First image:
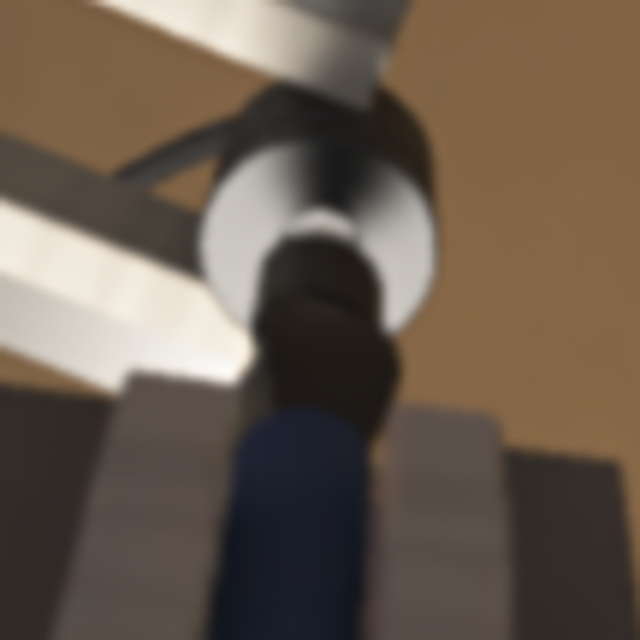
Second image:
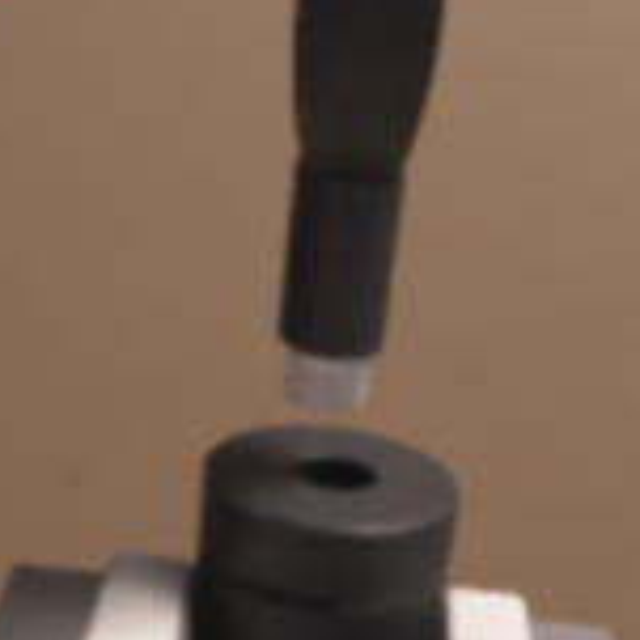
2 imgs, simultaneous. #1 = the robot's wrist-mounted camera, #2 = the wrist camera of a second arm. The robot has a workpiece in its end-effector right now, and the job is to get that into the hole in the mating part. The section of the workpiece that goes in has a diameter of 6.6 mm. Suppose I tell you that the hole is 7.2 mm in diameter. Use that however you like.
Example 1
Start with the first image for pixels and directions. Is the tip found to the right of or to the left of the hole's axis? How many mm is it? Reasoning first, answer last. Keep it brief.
Tip at x=324, y=260, hole at x=318, y=250
Gap along the axis ≈ 6.3 mm
Pushed straight in, it lands at x=326, y=235
Its miss has a component of 6.3 px to the right
Scale that way ≈ 11.31 px/mm
Offset = 6.3 / 11.31 = 0.6 mm
So: 0.6 mm right

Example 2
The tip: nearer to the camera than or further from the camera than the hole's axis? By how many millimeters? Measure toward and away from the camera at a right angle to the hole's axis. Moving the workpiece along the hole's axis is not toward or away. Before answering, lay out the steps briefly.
The first image: tip at x=324, y=260, hole at x=318, y=250
The second image: tip at x=323, y=398, hole at x=334, y=472
Let g be the gap along the axis, d the offset away from the first image's camera, and s the offset to the right in the first image
s ≈ 0.6 mm
In the first image it looks 0.8 mm out along the axis: 0.35 g + 0.94 d = 0.8
In the second image it looks 5.8 mm out along the axis: 0.92 g + 0.11 d + 0.37 s = 5.8
Solving: g = 6.2 mm, d = -1.5 mm
So: 1.5 mm nearer

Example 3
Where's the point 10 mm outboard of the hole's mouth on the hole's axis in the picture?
x=314, y=290

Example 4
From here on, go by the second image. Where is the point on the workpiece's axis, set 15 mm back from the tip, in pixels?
x=345, y=215

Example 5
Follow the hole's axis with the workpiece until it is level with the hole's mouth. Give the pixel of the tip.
x=315, y=469

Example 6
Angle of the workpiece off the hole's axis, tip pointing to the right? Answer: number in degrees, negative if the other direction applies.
0

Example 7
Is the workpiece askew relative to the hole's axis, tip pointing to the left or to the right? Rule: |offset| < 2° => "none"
none

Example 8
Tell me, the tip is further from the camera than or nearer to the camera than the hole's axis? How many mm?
0.1 mm further
